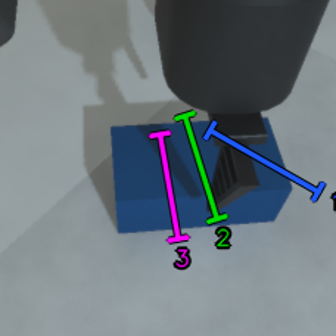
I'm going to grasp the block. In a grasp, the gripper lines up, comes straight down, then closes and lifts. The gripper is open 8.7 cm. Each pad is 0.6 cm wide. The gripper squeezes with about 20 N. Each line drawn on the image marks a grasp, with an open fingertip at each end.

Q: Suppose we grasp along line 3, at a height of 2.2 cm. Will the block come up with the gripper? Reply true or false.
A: true
